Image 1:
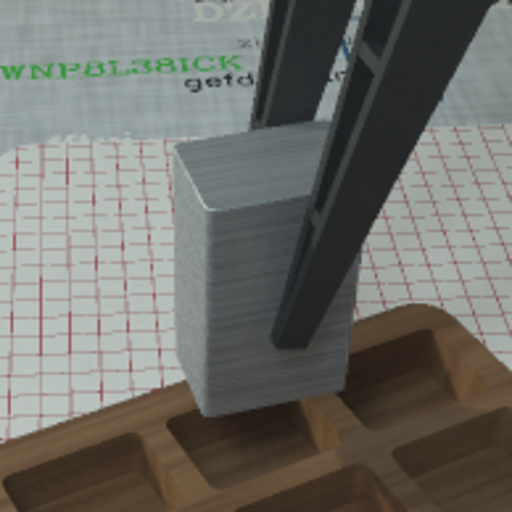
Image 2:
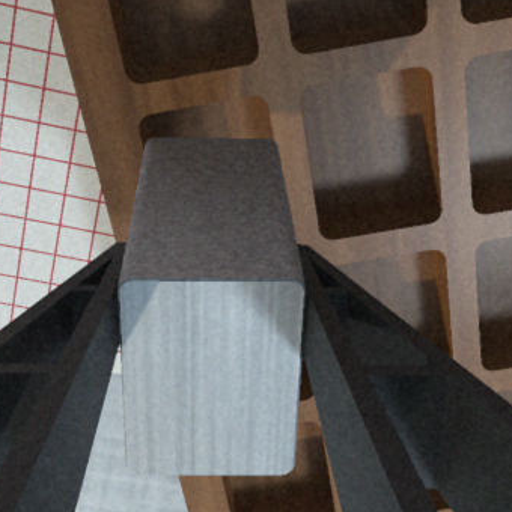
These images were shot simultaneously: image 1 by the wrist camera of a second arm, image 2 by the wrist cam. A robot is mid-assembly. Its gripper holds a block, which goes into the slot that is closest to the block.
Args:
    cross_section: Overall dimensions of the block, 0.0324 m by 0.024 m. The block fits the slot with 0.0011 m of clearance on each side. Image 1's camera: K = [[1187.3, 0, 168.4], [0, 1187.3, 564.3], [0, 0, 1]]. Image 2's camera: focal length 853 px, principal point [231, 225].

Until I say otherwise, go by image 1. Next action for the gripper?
Turn the block 11 deg counterclockwise, as seen from its back end. Move the block 1.3 mm towards the camera. Then push it straight in.
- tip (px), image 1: [258, 369]
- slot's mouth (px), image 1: [254, 431]
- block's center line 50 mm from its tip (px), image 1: [270, 165]
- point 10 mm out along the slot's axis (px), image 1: [256, 399]
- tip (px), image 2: [211, 218]
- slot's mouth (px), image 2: [216, 184]
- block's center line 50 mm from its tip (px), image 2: [211, 380]
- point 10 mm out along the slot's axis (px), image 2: [217, 204]
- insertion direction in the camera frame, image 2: [-0.02, -0.44, 0.90]
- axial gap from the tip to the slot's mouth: 17.5 mm
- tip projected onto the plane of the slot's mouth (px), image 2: [210, 182]
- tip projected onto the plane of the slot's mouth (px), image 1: [254, 427]

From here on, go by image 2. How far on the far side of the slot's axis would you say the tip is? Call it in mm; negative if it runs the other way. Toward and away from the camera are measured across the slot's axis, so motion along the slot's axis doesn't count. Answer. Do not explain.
-0.6

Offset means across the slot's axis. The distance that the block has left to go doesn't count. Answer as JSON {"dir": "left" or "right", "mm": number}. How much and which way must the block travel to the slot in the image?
{"dir": "right", "mm": 1.2}
